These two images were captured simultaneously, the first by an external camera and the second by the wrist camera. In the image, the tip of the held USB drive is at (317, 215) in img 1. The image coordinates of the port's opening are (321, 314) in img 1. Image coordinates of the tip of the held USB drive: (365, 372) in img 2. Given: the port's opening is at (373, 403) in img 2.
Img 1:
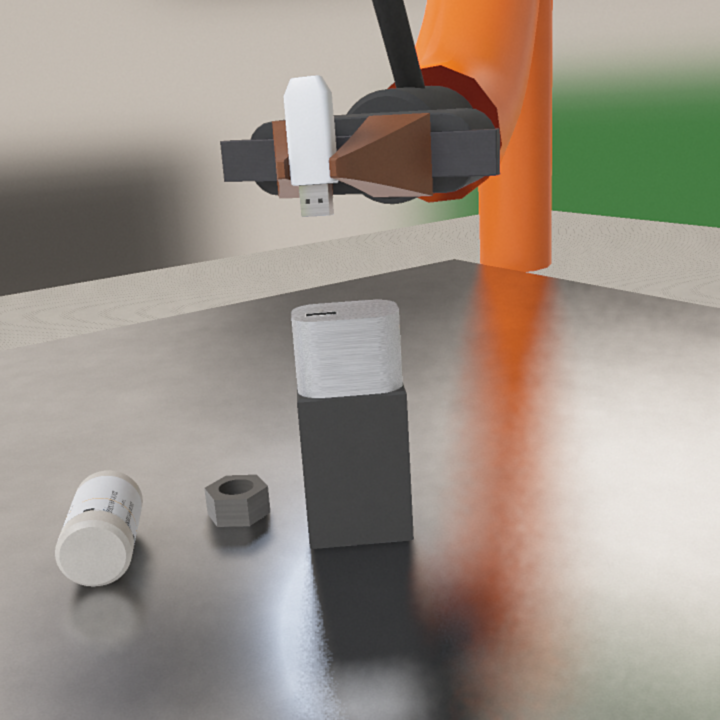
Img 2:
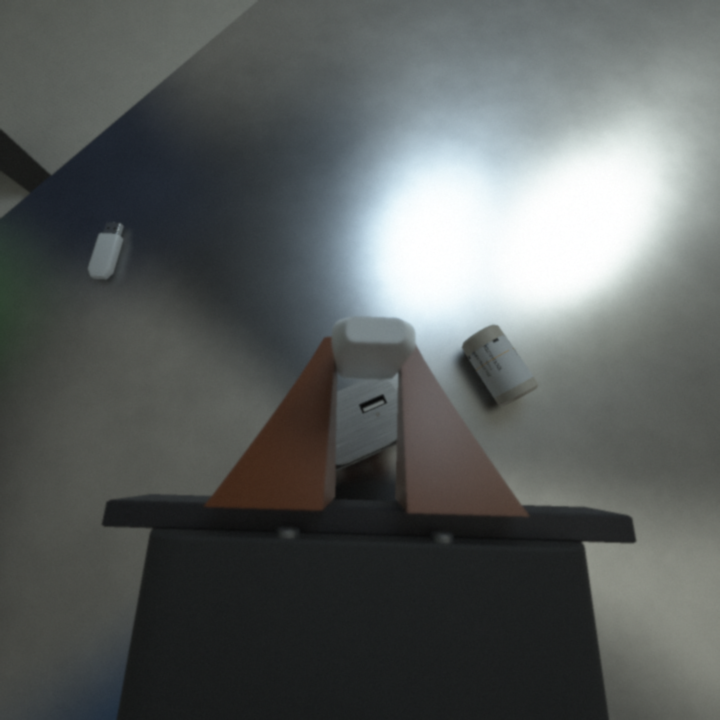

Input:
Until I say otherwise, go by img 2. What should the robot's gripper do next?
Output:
Swing the held USB drive's tail end 2° left and 5° up in the image, pivoting on its tip. Turn it 25° counterclockwise, as seen from its tail end. Shift the held USB drive 3.3 mm right and 3.9 mm down in the image. Then push it straight in.
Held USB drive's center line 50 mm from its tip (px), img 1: (306, 79)
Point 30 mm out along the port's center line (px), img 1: (315, 239)
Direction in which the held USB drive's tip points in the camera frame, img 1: [0.07, 0.97, 0.21]
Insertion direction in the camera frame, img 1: [0.06, 0.95, 0.30]
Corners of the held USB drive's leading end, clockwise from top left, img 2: (347, 365), (383, 366), (382, 380), (347, 378)
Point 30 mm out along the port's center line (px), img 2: (374, 390)
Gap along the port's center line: 39.8 mm
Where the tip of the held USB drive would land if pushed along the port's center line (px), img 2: (365, 395)
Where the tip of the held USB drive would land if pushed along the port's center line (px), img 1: (325, 316)
